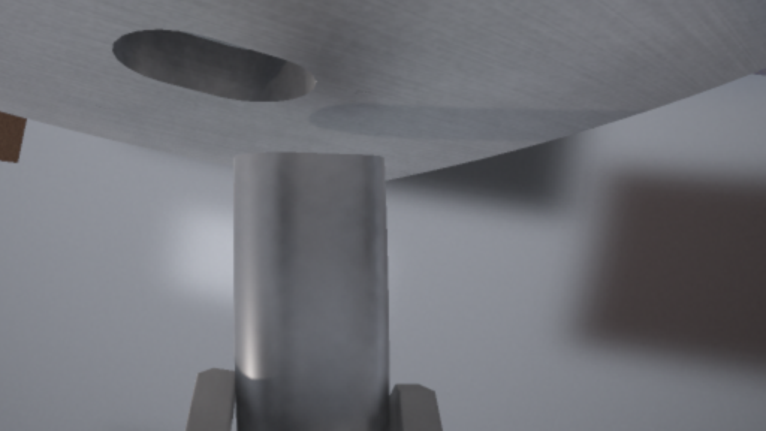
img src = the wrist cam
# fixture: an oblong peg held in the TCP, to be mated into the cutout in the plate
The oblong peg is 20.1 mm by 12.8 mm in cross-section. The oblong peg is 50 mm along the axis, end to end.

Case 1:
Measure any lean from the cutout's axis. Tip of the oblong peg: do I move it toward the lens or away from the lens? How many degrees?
Away from the lens, 5°
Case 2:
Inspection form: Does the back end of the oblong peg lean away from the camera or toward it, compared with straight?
The back end leans 5° away from the camera.
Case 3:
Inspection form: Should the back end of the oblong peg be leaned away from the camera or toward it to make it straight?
The back end should be leaned 5° toward the camera.
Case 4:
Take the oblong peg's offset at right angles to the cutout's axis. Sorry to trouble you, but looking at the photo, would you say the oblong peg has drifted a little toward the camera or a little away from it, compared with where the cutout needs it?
away
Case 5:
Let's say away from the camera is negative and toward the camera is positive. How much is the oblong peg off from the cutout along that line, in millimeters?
-15 mm
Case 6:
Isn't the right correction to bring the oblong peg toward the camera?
Yes
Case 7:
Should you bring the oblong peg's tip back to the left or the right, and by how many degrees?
The right, 4°
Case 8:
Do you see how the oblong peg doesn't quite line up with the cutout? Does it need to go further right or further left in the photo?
It needs to go further left.
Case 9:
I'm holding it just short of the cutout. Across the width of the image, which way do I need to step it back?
To the left.
